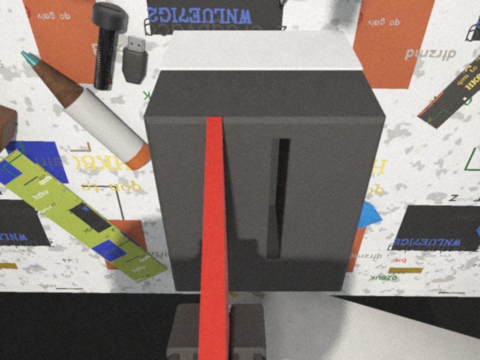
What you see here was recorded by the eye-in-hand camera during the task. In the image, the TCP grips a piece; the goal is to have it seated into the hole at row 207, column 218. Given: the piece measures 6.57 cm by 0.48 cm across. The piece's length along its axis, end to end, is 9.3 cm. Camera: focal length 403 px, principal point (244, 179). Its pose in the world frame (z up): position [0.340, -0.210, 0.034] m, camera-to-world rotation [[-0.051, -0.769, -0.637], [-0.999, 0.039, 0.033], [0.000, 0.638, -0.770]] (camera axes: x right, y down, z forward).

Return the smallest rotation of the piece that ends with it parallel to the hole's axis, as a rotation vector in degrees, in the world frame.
[-3, 0, 0]
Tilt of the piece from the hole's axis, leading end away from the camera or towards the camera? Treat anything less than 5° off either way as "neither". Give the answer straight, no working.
neither
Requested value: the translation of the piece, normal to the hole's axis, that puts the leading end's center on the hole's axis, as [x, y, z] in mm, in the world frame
[-13.8, 1.6, 0.0]
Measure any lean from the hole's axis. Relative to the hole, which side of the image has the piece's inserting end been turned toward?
Left
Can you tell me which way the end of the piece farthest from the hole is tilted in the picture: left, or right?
Right
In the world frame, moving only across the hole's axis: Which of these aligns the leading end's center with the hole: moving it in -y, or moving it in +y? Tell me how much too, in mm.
1.6 mm +y
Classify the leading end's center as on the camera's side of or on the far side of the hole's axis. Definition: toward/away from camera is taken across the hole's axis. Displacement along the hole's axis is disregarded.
Camera's side
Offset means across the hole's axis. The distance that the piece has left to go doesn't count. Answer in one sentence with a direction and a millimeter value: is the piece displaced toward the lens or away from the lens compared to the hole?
It is displaced 13.9 mm toward the lens.
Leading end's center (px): (218, 191)
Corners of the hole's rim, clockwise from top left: (205, 139), (223, 139), (228, 259), (214, 259)
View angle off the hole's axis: 44°
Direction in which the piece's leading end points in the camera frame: [-0.05, -0.64, 0.77]
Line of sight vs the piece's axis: 42°
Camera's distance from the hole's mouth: 16.7 cm
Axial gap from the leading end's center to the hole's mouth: 6.2 mm
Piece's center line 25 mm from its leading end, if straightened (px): (214, 241)
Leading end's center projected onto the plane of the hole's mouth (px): (219, 181)
